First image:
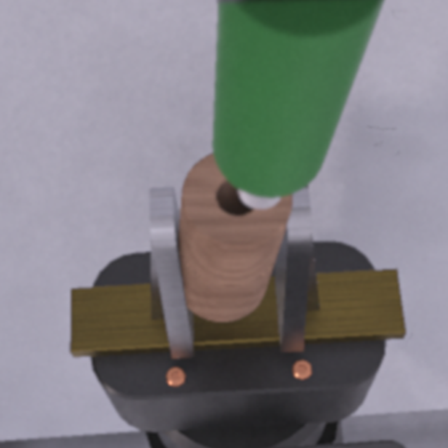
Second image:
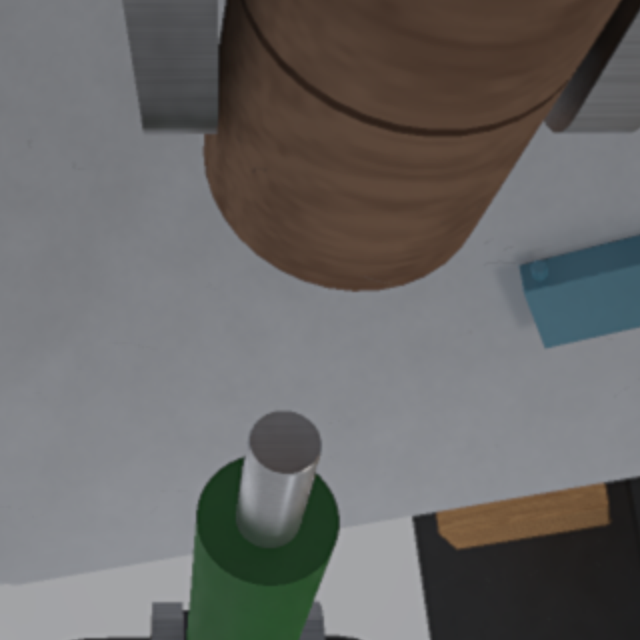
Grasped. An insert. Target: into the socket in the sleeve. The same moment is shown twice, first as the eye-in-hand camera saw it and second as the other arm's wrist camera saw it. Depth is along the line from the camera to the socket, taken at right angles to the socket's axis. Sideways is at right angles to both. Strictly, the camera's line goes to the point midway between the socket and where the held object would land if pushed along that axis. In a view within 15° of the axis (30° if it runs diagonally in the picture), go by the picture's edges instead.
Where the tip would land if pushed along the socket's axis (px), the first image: (244, 256)
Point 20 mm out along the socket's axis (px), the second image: (299, 286)
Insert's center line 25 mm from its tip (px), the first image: (273, 124)
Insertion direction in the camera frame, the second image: [0.13, -0.27, -0.96]
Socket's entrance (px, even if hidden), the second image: (345, 163)
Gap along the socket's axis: 27 mm
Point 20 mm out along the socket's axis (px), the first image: (247, 142)
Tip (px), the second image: (285, 441)
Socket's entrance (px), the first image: (237, 196)
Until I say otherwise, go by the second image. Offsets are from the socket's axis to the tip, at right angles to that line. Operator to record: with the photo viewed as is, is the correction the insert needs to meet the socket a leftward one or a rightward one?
Leftward
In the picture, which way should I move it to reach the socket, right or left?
left
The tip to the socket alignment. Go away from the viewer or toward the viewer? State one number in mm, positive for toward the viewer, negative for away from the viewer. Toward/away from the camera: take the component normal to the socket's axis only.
-12
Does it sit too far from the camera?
No.
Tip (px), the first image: (260, 188)
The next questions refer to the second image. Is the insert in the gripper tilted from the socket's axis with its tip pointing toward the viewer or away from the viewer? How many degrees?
6 degrees away
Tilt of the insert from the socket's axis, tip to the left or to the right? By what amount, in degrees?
6 degrees left
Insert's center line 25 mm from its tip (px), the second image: (263, 540)
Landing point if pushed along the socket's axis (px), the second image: (346, 318)
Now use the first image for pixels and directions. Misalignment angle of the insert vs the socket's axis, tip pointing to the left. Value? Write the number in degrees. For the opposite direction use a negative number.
-1
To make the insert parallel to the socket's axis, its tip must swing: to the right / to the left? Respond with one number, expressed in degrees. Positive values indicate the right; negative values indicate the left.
-1
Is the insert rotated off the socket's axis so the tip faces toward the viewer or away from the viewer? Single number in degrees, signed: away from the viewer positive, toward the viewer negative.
9
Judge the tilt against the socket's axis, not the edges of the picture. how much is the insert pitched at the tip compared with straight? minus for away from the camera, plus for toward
-9°
